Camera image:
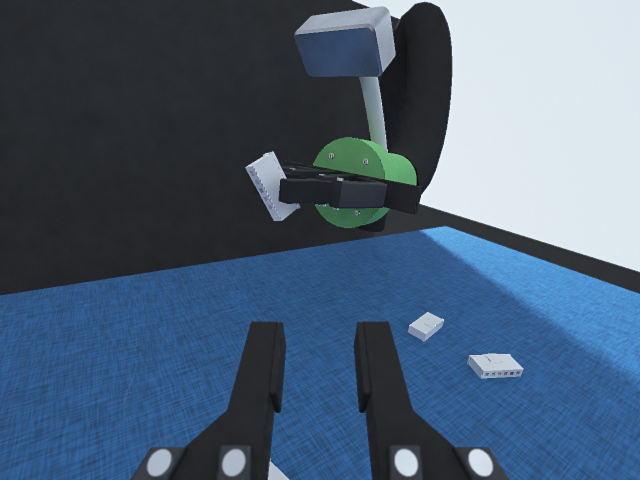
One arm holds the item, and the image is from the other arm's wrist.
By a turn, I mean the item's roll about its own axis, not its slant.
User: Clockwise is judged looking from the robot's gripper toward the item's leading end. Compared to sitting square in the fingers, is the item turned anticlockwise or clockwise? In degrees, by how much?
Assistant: 18.4° clockwise
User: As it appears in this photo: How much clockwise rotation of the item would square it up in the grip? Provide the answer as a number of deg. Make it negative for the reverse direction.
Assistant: +18.4
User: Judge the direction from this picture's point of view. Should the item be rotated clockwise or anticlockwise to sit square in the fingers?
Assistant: Clockwise
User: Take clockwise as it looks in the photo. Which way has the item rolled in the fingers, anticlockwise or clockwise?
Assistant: Anticlockwise
